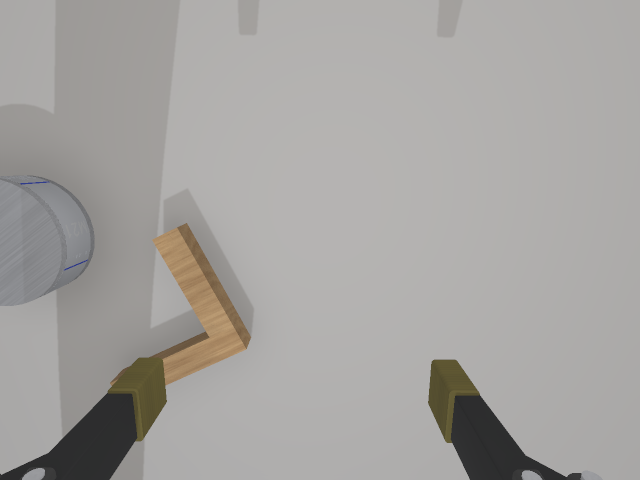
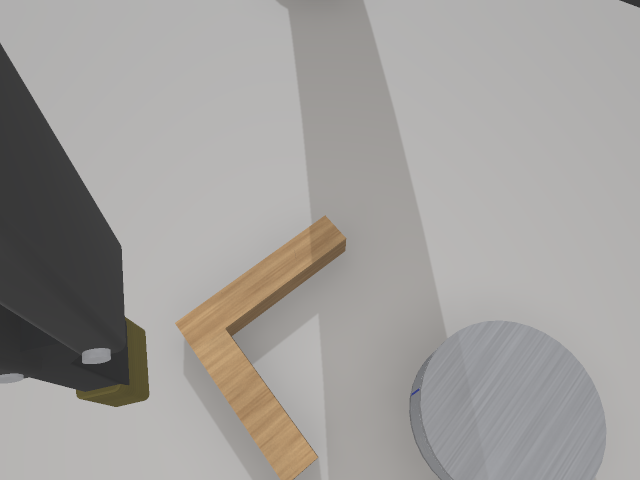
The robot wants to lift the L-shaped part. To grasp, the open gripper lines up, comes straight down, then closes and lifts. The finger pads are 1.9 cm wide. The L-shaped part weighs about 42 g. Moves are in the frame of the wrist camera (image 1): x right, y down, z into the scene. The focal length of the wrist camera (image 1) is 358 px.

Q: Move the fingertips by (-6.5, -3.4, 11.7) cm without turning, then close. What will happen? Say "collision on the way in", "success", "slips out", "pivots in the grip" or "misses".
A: success

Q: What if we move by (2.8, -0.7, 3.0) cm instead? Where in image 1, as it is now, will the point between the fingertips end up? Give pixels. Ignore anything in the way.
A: (358, 344)

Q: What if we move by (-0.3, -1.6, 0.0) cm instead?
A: (291, 343)

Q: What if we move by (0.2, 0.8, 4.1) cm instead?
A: (305, 365)
